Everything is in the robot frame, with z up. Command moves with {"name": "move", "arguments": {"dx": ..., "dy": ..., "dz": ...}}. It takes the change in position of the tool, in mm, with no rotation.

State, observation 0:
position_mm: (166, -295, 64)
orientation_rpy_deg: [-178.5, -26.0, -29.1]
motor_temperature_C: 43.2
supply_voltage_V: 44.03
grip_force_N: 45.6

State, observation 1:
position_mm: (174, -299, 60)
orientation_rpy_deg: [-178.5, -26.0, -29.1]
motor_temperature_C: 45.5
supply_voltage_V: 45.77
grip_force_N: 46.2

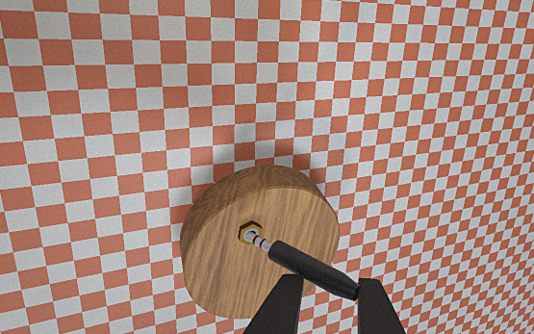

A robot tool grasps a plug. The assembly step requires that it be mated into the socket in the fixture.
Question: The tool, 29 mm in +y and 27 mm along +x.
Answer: {"name": "move", "arguments": {"dx": 27, "dy": 29, "dz": 0}}
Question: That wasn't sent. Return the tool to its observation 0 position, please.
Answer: {"name": "move", "arguments": {"dx": -8, "dy": 4, "dz": 4}}
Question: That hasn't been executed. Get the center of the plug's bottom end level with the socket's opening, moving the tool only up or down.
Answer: {"name": "move", "arguments": {"dx": 0, "dy": 0, "dz": -6}}
